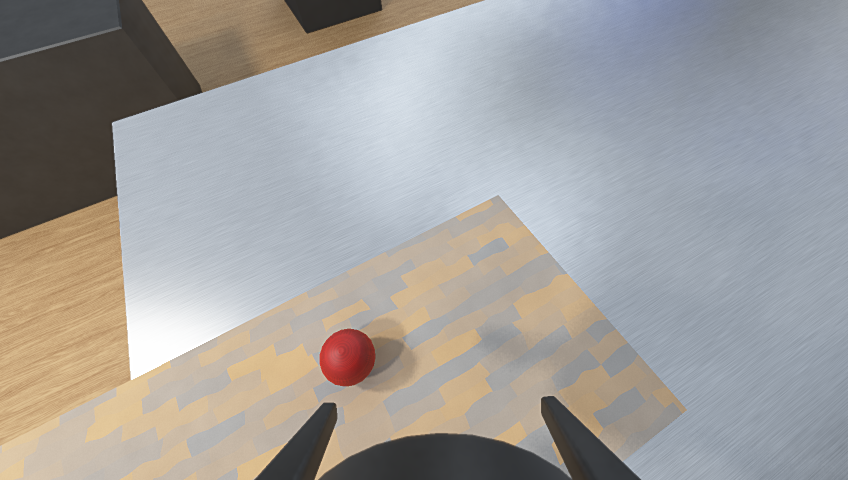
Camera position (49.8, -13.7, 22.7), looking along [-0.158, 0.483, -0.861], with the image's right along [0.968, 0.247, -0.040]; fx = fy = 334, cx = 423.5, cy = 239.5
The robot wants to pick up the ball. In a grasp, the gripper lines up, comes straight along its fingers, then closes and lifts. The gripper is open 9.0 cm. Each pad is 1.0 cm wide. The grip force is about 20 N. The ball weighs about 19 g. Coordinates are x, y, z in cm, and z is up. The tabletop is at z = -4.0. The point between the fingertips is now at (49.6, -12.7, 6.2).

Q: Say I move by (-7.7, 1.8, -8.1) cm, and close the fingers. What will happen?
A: It's held firmly, and lifts cleanly.
